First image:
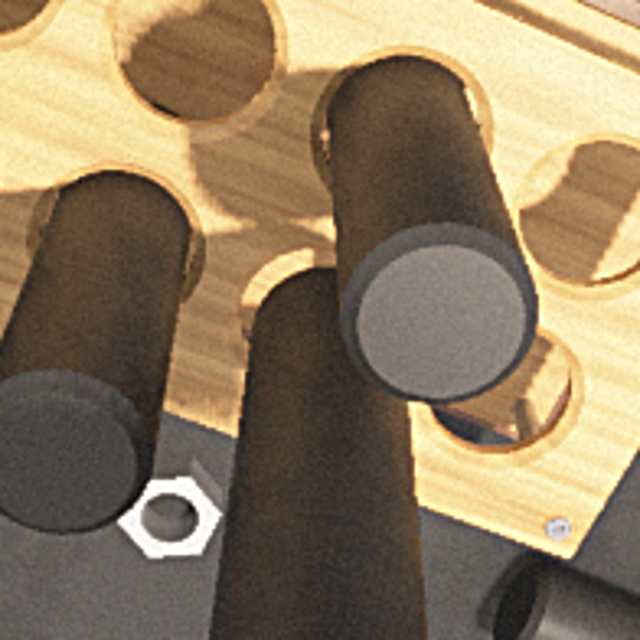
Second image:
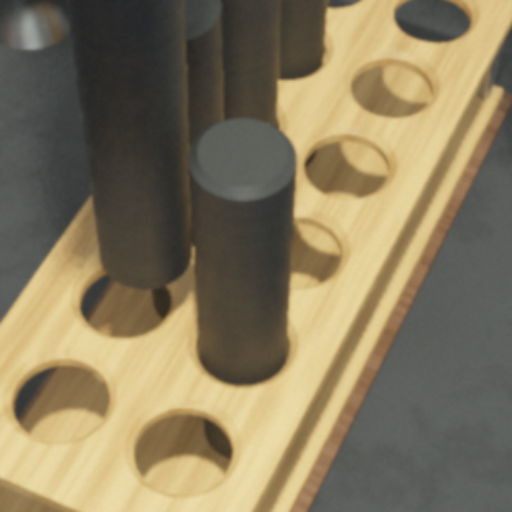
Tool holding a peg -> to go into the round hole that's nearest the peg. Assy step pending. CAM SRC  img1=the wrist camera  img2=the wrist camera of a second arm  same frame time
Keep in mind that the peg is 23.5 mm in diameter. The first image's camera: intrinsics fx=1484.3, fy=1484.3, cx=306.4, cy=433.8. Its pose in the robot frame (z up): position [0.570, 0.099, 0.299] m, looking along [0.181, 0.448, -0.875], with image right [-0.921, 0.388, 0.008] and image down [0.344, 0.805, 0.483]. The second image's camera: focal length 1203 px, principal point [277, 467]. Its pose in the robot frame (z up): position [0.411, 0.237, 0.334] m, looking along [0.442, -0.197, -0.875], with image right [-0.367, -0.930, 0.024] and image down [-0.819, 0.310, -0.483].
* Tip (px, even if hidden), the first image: [327, 331]
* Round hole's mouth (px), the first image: [313, 324]
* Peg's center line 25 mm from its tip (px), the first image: [325, 404]
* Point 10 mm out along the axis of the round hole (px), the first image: [314, 349]
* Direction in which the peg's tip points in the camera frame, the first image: [0.02, -0.47, 0.88]
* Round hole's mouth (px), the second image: [124, 295]
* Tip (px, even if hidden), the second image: [146, 258]
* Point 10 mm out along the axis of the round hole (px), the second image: [121, 272]
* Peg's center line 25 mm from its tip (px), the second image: [140, 189]
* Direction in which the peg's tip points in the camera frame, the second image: [-0.04, 0.51, 0.86]
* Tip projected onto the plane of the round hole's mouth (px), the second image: [151, 302]
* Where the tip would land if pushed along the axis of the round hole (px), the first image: [325, 284]
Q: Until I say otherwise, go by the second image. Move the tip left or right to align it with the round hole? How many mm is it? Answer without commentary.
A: 6.8 mm left
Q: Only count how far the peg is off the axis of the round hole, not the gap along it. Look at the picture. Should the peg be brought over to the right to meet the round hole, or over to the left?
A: left
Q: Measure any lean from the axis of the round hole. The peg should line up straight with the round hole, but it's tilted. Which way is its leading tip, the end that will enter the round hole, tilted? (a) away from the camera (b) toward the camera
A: b
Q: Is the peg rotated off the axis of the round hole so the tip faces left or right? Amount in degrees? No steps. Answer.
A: 1 degree left
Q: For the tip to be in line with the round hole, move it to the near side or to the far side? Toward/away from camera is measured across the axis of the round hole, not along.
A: Far side
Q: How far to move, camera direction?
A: 3.2 mm away from the camera.
